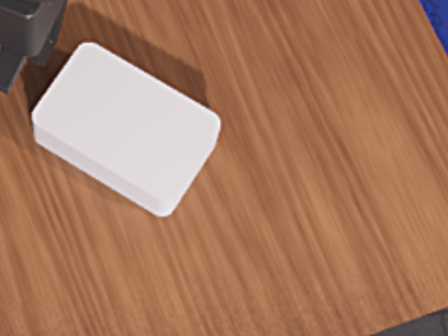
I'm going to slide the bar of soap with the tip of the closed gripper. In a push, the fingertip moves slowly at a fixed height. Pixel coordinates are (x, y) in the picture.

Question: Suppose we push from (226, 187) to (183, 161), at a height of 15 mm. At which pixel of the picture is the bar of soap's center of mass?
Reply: (125, 128)

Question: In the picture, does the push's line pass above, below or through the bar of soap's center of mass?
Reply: Through it

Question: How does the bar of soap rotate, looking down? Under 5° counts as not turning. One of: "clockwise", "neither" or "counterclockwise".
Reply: neither
